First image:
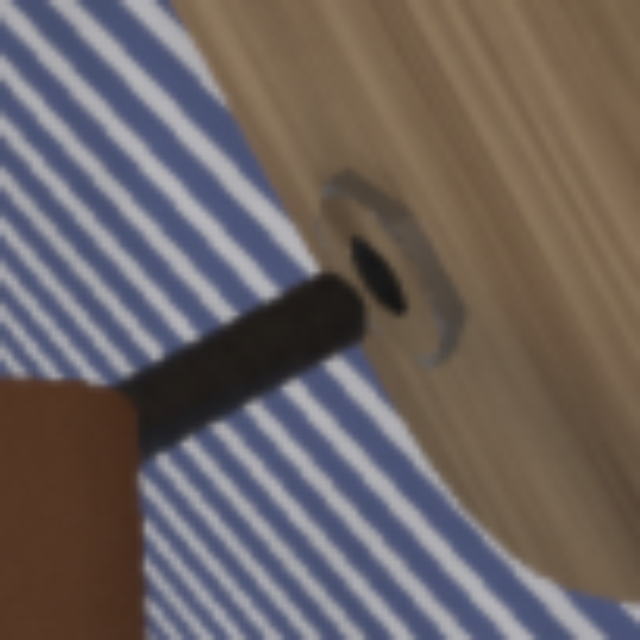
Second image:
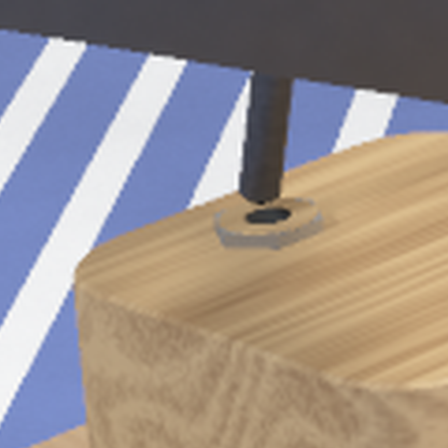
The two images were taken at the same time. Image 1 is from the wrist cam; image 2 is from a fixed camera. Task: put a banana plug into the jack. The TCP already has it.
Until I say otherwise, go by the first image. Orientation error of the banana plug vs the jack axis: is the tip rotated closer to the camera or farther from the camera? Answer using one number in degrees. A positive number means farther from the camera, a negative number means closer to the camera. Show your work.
If it were straight, the banana plug would be seen about 70° from end-on
It's seen about 59° from end-on
Its rear end leans 70 - 59 = 11° closer to the camera, so its tip points farther from the camera
So: +11
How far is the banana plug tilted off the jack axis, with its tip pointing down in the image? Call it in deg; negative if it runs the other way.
+3
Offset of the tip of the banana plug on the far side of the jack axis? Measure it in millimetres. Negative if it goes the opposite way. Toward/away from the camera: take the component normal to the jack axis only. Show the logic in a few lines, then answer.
The first image: tip at (347, 302), jack at (378, 276)
The second image: tip at (258, 198), jack at (267, 216)
Let g be the gap along the axis, d the offset away from the first image's camera, and s the offset downward in the first image
s ≈ 0.3 mm
In the first image it looks 1.9 mm out along the axis: 0.94 g + 0.35 d = 1.9
In the second image it looks -0.7 mm across the axis (right is positive): -0.77 d - 0.64 s = -0.7
Solving: g = 1.8 mm, d = 0.7 mm
So: +0.7
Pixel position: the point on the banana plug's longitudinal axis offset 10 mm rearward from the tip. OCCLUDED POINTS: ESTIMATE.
(186, 391)
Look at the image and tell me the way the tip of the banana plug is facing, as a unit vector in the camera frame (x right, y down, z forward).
[0.81, -0.41, 0.41]
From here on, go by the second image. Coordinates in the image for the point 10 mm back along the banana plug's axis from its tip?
(270, 98)
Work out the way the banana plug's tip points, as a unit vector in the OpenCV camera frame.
[-0.13, 0.96, 0.26]
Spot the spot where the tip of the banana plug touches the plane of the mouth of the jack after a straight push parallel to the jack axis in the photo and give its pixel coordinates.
(260, 216)
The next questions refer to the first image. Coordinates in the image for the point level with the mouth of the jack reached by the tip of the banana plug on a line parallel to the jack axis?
(377, 284)
